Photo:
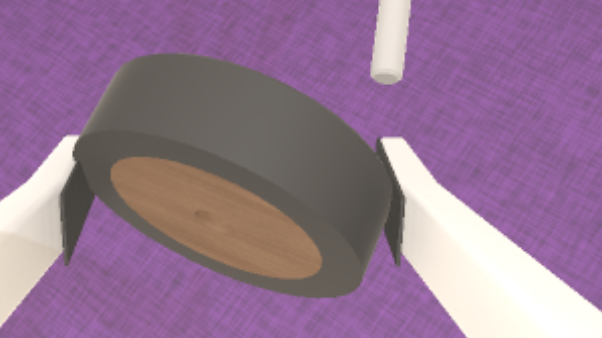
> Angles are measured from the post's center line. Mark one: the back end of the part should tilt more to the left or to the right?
right
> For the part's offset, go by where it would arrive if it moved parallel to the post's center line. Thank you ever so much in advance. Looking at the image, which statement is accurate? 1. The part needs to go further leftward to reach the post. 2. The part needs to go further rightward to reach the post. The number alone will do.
2
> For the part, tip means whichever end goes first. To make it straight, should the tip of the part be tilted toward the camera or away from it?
The tip should be tilted 6° toward the camera.
